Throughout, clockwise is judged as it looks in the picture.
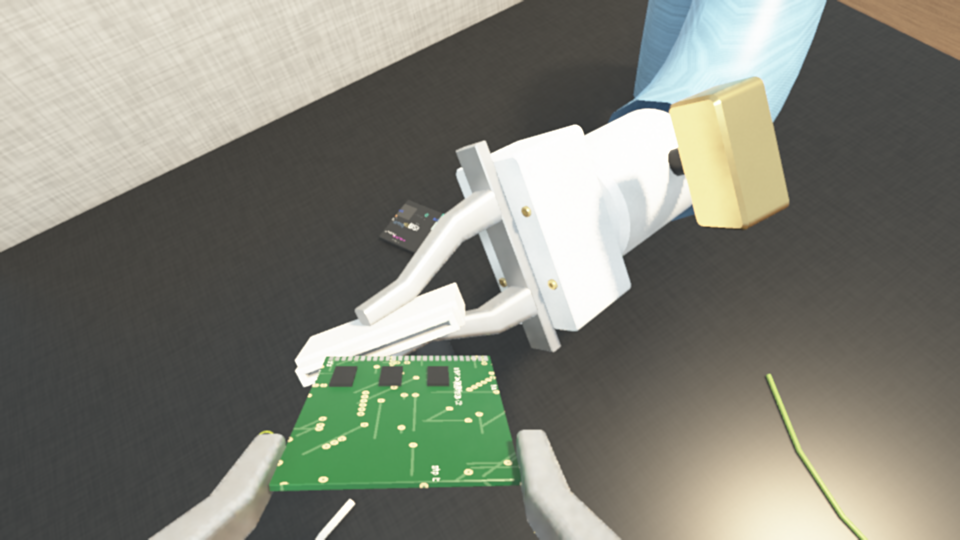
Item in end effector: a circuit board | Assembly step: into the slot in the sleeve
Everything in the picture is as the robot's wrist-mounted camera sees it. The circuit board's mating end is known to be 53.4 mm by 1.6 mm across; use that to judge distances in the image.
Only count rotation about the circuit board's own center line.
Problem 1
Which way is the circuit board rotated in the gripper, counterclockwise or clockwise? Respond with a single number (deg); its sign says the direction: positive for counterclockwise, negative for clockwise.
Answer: -2

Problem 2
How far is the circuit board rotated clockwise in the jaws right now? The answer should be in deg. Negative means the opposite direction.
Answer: +2
